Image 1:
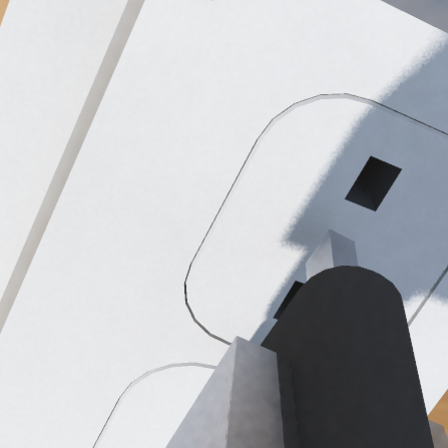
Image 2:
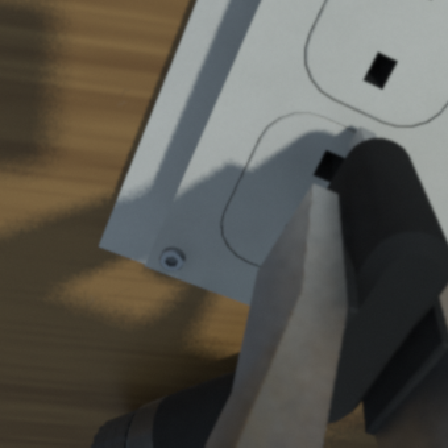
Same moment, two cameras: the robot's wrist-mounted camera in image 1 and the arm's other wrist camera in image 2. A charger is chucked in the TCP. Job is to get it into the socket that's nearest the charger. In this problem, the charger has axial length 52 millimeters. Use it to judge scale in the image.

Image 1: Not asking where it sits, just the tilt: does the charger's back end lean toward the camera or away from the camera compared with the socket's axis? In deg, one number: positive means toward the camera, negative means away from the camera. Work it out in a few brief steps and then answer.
Leading end at [289, 307]
10 mm back along its center line: [291, 350]
If it were straight, that would be at [297, 352]
The difference has a component of 2.8 px toward the camera
At about 5.77 px/mm, that's 2.8 / 5.77 = 0.5 mm
Its back end leans asin(0.5 / 10) = 3° that way, so its leading end points away from the camera
So: 3
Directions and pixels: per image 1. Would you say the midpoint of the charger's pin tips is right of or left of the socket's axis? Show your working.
Leading end at [289, 307], socket at [334, 246]
Gap along the axis ≈ 2.9 mm
Pushed straight in, it lands at [287, 295]
Its miss has a component of 56.9 px left
Scale that way ≈ 6.99 px/mm
Offset = 56.9 / 6.99 = 8.1 mm
So: left
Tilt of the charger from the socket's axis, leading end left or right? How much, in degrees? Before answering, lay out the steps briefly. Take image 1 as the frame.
Leading end at [289, 307]
10 mm back along its center line: [291, 350]
If it were straight, that would be at [297, 352]
The difference has a component of 5.9 px left
At about 7.49 px/mm, that's 5.9 / 7.49 = 0.8 mm
Its back end leans asin(0.8 / 10) = 5° that way, so its leading end points right
So: right, 5°
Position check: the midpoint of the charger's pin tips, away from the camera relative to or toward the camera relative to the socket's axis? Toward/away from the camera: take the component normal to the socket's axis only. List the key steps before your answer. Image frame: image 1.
Image 1: leading end at [289, 307], socket at [334, 246]
Image 2: leading end at [336, 179], socket at [308, 204]
Let g be the gap along the axis, d the offset away from image 1's camera, and s the offset to the right in image 1
s ≈ -8.1 mm
In image 1 it looks 6.7 mm out along the axis: 0.56 g + 0.82 d + 0.04 s = 6.7
In image 2 it looks -6.1 mm out along the axis: 0.49 g - 0.83 d + 0.26 s = -6.1
Solving: g = 2.9 mm, d = 6.6 mm
So: away
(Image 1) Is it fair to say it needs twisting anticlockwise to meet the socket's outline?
Yes
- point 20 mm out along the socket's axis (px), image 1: [358, 334]
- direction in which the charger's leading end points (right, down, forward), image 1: [-0.04, -0.53, 0.85]
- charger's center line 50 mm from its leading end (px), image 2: [365, 336]
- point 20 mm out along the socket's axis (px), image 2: [304, 251]
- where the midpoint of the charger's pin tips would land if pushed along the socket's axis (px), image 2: [336, 173]
